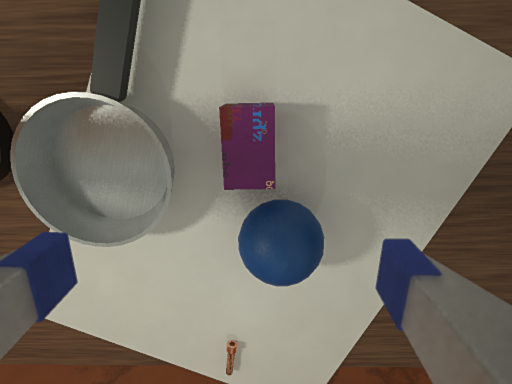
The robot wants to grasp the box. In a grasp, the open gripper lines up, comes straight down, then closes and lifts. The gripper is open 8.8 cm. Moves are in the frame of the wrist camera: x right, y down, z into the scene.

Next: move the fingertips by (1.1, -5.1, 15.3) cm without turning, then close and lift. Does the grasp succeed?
Yes.

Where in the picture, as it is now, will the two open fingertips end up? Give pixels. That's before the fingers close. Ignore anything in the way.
(201, 151) and (315, 153)

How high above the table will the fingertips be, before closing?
3.8 cm
